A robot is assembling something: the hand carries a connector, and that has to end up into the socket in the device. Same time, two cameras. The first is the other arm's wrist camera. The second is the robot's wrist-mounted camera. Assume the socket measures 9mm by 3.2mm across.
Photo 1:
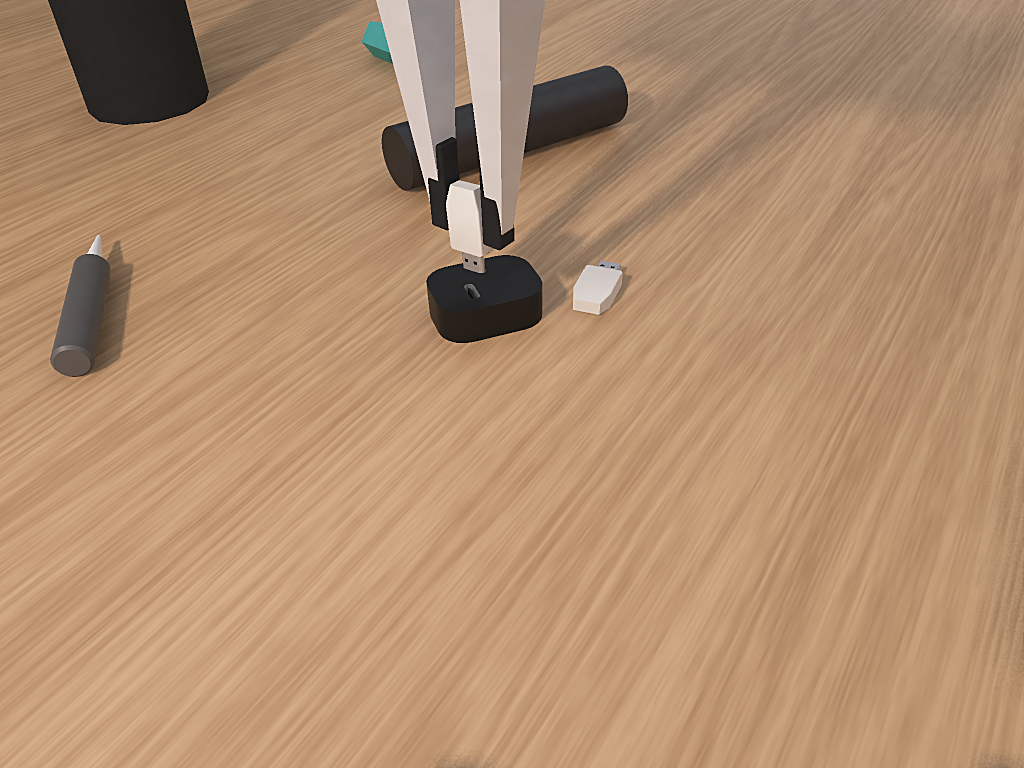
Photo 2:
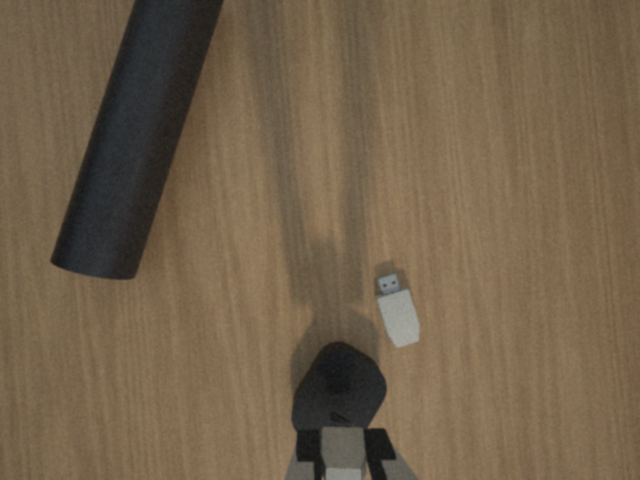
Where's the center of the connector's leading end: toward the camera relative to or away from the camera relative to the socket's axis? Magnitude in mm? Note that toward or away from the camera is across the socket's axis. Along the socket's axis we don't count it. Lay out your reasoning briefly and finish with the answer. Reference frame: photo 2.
Photo 2: leading end at (342, 425), socket at (340, 420)
Photo 1: leading end at (474, 269), socket at (472, 291)
Let g be the gap along the axis, d the offset away from photo 2's camera, and s the offset to the right in photo 2
s ≈ 0.3 mm
In photo 2 it looks 1.7 mm out along the axis: 0.46 g + 0.89 d = 1.7
In photo 1 it looks 6.6 mm out along the axis: 0.84 g - 0.46 d - 0.29 s = 6.6
Solving: g = 7.0 mm, d = -1.7 mm
So: Toward, 1.7 mm
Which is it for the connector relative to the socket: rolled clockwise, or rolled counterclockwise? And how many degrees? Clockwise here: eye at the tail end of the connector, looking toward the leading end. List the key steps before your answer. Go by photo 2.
Across its leading end, its midline runs from (330, 425) to (354, 425)
Matched to the socket, that would run from (332, 419) to (352, 432)
So it's rolled about 32° counterclockwise
So: Counterclockwise, 32°
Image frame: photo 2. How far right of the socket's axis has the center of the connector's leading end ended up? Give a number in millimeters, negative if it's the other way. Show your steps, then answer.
Leading end at (342, 425), socket at (340, 420)
Gap along the axis ≈ 7.1 mm
Pushed straight in, it lands at (340, 415)
Its miss has a component of 0.9 px right
Scale that way ≈ 2.74 px/mm
Offset = 0.9 / 2.74 = 0.3 mm
So: 0.3
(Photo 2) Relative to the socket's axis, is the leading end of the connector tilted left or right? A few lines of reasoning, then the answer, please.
Leading end at (342, 425)
20 mm back along its center line: (343, 459)
If it were straight, that would be at (348, 462)
The difference has a component of 5.2 px left
At about 3.49 px/mm, that's 5.2 / 3.49 = 1.5 mm
Its tail end leans asin(1.5 / 20) = 4° that way, so its leading end points right
So: Right
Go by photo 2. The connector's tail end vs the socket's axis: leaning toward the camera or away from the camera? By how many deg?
Toward, 3°
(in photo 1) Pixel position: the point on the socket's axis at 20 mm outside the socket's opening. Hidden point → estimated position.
(468, 235)
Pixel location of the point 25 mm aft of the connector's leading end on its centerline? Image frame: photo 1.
(466, 194)
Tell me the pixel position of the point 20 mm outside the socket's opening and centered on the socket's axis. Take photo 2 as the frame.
(346, 453)
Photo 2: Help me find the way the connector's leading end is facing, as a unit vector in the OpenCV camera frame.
[0.05, 0.05, 1.00]
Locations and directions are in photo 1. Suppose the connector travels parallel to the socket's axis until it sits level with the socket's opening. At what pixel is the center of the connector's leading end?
(475, 288)
